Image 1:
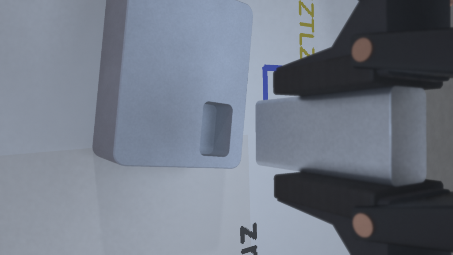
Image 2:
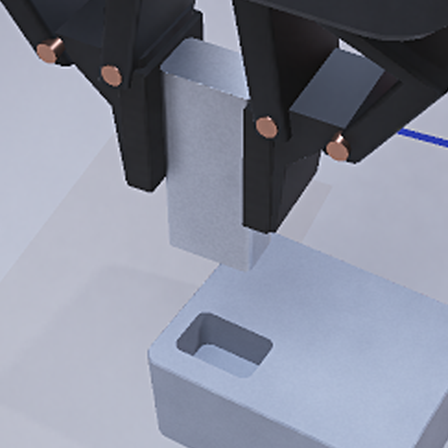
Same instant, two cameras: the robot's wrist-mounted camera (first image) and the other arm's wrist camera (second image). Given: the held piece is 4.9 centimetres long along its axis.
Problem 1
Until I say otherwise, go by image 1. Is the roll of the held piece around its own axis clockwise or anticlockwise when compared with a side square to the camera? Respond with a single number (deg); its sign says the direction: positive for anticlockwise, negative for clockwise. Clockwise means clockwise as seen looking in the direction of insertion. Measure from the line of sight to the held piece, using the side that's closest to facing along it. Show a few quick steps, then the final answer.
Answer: Across its tip, its midline runs from [271, 100] to [271, 164]
Square to the camera, that would run from [272, 100] to [270, 164]
So it's rolled about 2° anticlockwise
Answer: 2

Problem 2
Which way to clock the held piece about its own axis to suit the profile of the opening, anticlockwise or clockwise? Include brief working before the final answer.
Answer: Across its tip, its midline runs from [271, 100] to [271, 164]
Matched to the opening, that would run from [273, 101] to [269, 164]
So it's rolled about 5° anticlockwise
Answer: clockwise

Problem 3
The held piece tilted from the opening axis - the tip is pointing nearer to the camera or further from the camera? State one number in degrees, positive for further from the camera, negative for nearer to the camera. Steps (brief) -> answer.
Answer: If it were straight, the held piece would be seen about 41° from end-on
It's seen about 38° from end-on
Its tail end leans 41 - 38 = 3° nearer to the camera, so its tip points further from the camera
Answer: 3
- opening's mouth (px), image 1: [216, 129]
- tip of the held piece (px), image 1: [271, 132]
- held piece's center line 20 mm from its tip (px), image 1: [314, 133]
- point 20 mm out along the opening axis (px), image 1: [244, 131]
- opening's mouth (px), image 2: [224, 344]
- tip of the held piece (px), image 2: [220, 241]
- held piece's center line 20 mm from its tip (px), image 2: [219, 176]
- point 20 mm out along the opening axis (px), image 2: [220, 293]
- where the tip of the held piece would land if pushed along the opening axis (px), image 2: [226, 341]
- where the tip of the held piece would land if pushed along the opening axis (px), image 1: [214, 129]

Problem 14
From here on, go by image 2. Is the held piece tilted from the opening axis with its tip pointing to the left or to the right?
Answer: left

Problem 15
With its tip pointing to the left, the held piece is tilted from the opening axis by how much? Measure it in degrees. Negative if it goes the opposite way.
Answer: 2
